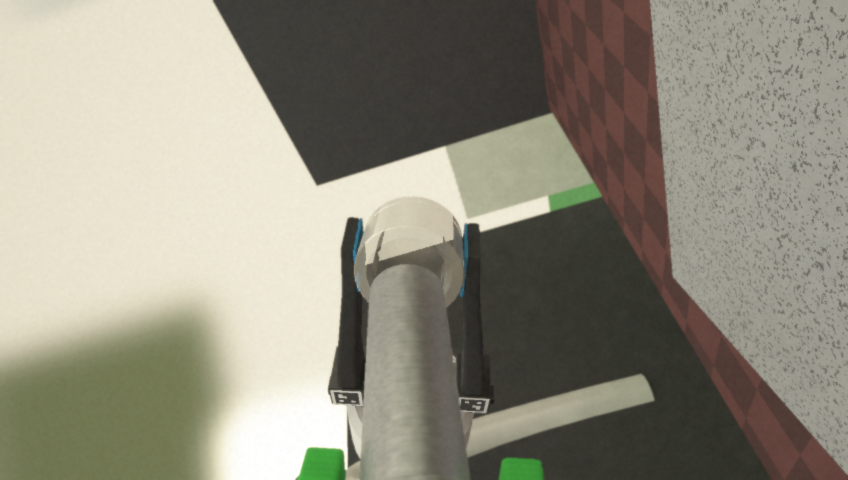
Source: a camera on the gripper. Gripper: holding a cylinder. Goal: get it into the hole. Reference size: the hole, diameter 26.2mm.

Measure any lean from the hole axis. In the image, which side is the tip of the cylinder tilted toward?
Left
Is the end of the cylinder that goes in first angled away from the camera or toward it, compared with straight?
toward
